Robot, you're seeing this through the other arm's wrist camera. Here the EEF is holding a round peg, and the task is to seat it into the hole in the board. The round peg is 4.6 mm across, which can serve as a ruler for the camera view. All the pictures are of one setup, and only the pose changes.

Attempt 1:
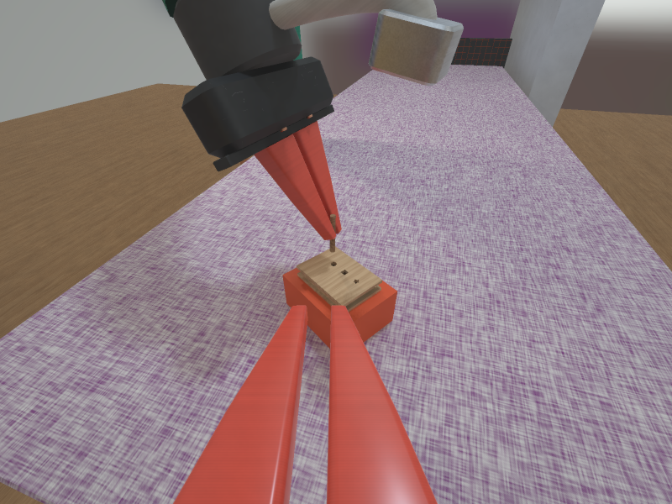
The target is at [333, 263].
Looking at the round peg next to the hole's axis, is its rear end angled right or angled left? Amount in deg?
1.2° right
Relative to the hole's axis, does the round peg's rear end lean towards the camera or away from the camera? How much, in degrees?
0.5° away
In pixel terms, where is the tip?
[332, 250]

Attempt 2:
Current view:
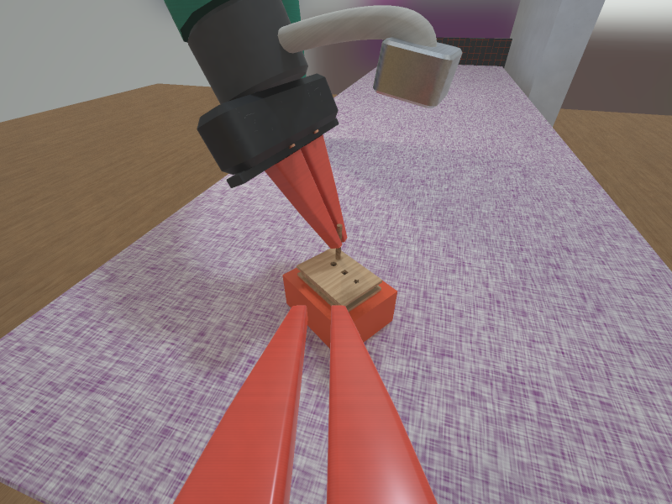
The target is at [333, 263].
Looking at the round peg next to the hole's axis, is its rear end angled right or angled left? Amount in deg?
2.1° right
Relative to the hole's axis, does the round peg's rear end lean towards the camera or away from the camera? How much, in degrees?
0.0°
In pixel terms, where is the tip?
[337, 258]

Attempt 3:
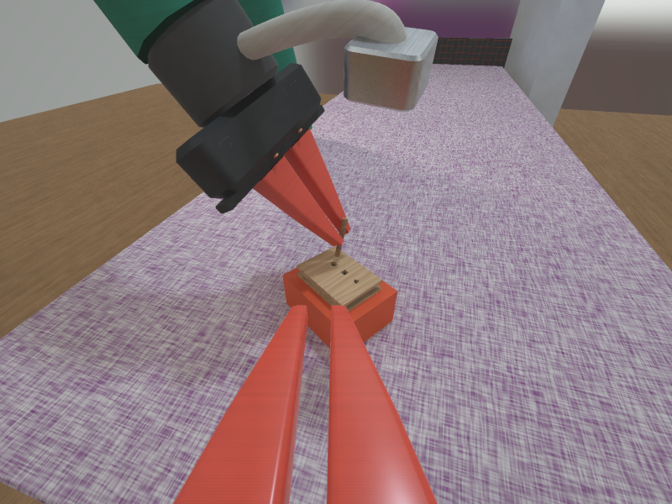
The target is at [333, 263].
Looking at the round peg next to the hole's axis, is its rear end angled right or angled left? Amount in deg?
11.2° right
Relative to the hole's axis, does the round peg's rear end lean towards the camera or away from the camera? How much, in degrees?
11.9° away
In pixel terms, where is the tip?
[337, 255]

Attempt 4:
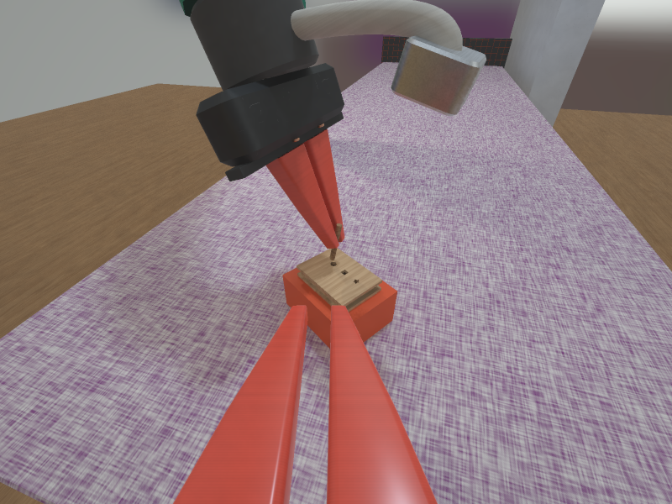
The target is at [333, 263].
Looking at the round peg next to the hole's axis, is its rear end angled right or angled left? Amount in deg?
10.1° right
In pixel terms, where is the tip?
[332, 258]

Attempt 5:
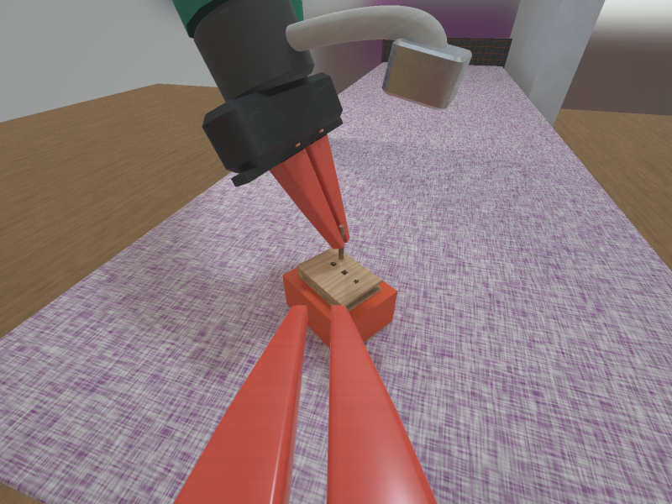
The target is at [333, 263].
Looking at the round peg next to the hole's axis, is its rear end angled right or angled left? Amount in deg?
0.4° right
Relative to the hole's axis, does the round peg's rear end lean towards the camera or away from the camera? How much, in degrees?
2.6° towards
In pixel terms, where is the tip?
[341, 258]

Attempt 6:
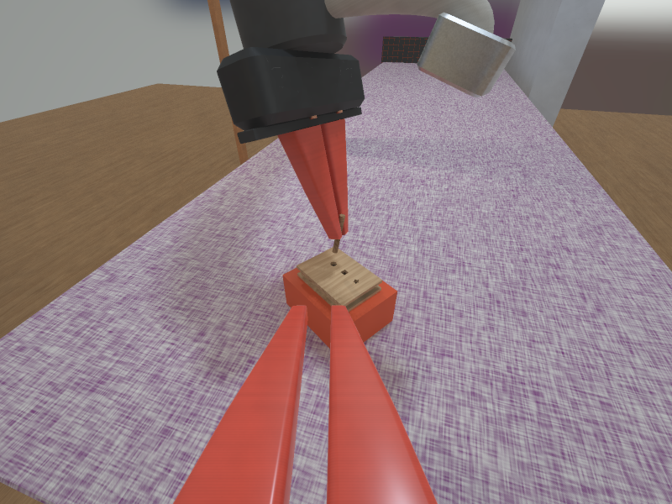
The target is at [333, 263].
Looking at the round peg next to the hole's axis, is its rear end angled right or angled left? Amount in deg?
9.8° right
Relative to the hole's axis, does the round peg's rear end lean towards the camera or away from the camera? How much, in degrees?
2.0° away
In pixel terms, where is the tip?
[334, 251]

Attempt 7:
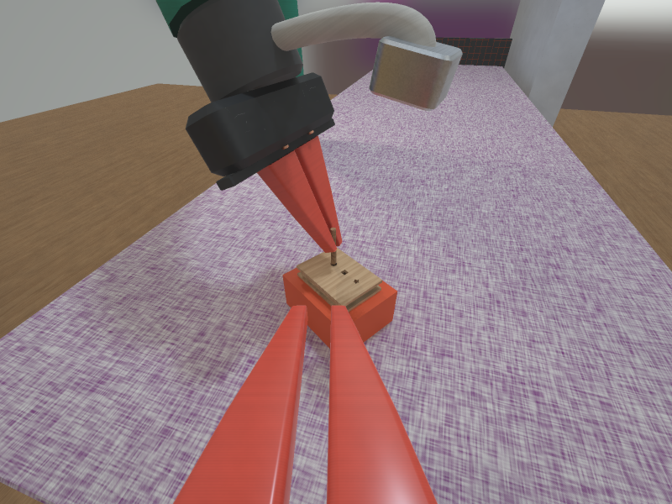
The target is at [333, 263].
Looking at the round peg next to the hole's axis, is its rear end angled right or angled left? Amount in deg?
0.0°
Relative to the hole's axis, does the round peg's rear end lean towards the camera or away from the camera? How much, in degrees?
0.0°
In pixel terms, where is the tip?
[333, 262]
